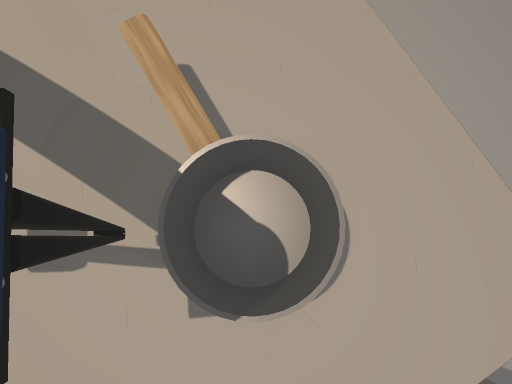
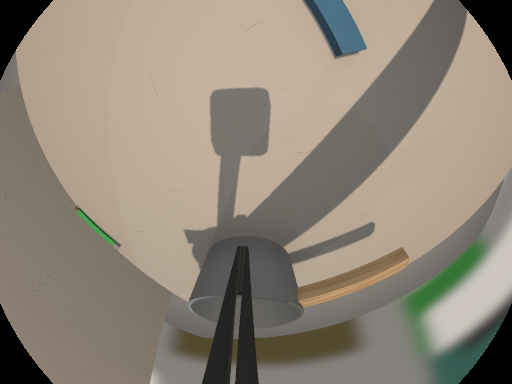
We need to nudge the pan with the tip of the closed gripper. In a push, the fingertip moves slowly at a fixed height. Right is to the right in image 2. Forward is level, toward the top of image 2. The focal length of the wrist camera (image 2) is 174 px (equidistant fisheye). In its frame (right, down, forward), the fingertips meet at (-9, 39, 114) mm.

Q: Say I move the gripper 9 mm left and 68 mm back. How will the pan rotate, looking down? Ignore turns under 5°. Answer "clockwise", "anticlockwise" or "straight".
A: anticlockwise

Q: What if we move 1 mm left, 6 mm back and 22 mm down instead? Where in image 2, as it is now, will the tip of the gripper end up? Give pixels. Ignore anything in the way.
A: (244, 231)

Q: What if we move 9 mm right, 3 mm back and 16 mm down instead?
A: (257, 234)

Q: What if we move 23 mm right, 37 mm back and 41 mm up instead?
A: (275, 321)

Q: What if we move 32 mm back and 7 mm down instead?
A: (245, 264)
